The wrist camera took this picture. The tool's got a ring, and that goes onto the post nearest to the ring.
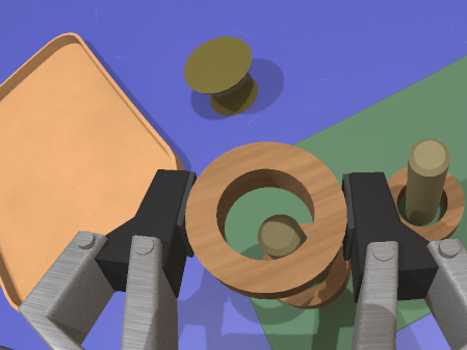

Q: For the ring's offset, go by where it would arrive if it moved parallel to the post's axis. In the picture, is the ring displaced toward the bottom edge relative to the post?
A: Yes
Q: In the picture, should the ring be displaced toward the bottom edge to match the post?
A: No
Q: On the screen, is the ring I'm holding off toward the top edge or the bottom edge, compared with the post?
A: bottom
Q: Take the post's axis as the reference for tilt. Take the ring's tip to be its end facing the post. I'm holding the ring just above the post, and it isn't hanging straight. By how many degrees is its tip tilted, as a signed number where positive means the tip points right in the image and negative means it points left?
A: -11°
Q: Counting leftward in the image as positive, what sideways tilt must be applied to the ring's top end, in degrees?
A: 11°
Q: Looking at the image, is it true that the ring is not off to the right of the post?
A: No
